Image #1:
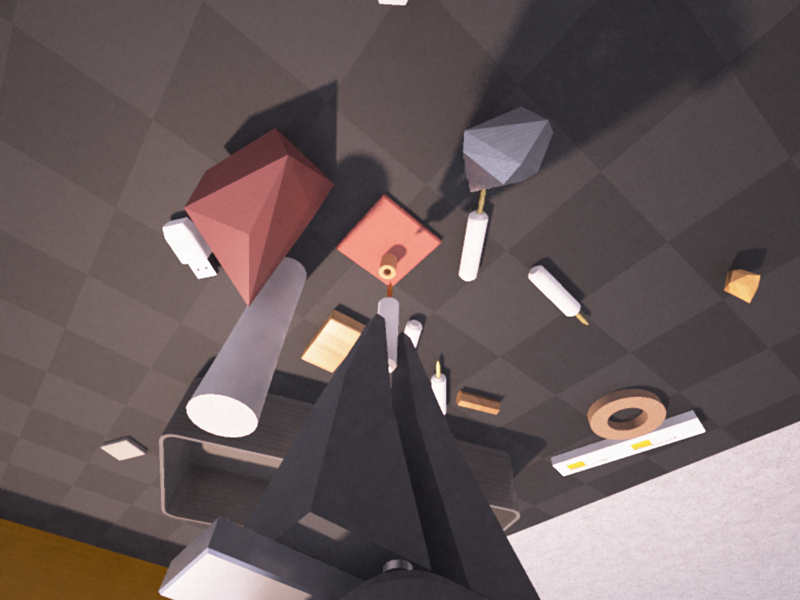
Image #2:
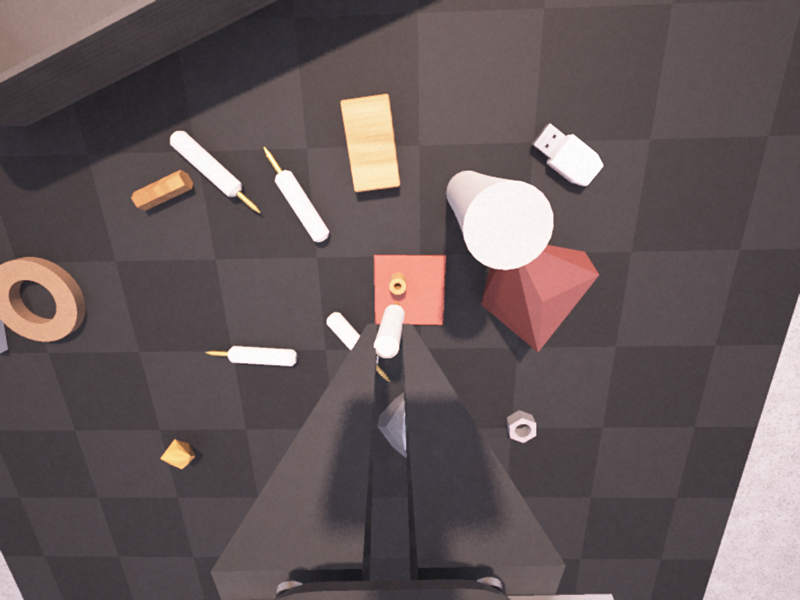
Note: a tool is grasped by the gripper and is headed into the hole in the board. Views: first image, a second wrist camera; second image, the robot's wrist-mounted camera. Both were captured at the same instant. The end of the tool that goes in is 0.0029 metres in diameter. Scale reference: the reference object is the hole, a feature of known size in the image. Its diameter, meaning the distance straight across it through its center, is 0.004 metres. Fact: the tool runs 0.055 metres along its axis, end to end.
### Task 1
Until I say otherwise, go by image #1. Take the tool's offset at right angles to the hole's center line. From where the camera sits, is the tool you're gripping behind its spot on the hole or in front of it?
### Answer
In front
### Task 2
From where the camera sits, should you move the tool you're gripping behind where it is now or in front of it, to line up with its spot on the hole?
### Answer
Behind
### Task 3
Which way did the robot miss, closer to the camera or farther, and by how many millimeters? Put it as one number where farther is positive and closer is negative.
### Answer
-3.5 mm
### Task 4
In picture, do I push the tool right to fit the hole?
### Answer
No
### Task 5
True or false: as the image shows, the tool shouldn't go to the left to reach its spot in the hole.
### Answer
False
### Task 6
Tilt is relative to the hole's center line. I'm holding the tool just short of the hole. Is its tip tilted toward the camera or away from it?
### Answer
Toward the camera.
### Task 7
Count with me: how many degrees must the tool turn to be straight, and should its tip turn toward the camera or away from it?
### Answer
3 degrees, away from the camera.
